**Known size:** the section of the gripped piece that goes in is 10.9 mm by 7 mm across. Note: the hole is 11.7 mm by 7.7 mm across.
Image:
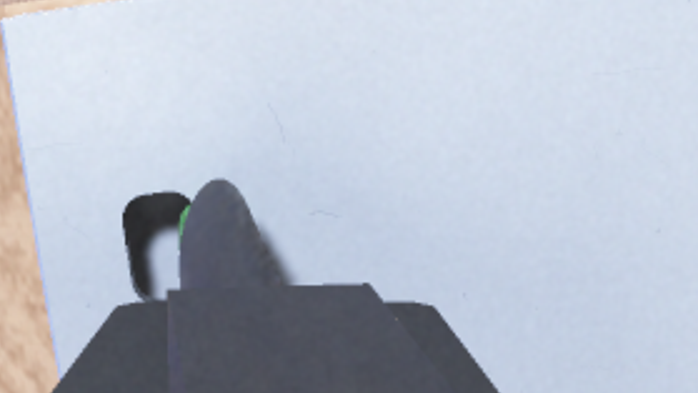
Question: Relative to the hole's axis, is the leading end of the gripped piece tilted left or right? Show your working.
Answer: Leading end at (213, 253)
30 mm back along its center line: (242, 332)
If it were straight, that would be at (195, 335)
The difference has a component of 46.5 px right
At about 12.36 px/mm, that's 46.5 / 12.36 = 3.8 mm
Its tail end leans asin(3.8 / 30) = 7° that way, so its leading end points left
Answer: left
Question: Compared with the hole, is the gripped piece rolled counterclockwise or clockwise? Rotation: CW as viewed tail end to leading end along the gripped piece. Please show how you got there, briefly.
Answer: Across its leading end, its midline runs from (180, 253) to (245, 252)
Matched to the hole, that would run from (181, 258) to (245, 247)
So it's rolled about 8° clockwise
Answer: clockwise
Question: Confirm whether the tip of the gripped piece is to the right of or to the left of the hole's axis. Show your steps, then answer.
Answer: Leading end at (213, 253), hole at (164, 248)
Gap along the axis ≈ 0.6 mm
Pushed straight in, it lands at (213, 251)
Its miss has a component of 49.7 px right
Scale that way ≈ 9.76 px/mm
Offset = 49.7 / 9.76 = 5.1 mm
Answer: right
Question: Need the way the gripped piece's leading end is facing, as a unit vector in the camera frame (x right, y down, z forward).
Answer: [-0.12, -0.18, 0.98]
